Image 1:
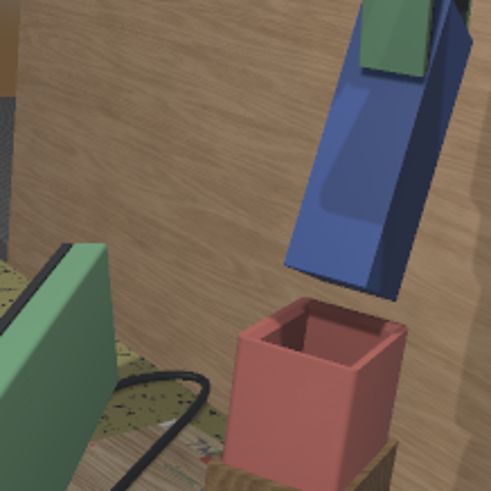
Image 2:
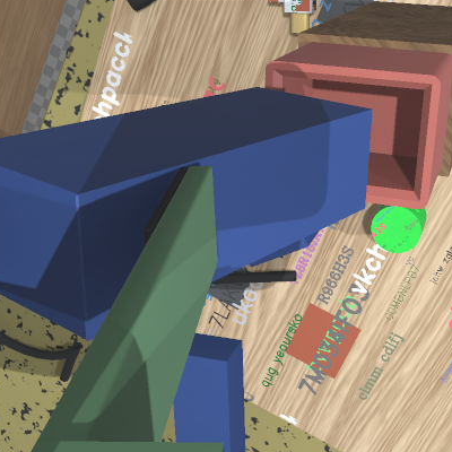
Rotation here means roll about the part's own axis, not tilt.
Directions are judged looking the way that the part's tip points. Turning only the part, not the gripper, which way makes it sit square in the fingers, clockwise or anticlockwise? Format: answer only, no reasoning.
Anticlockwise
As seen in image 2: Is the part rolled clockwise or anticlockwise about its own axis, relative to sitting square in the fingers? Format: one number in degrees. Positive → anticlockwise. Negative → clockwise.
-3
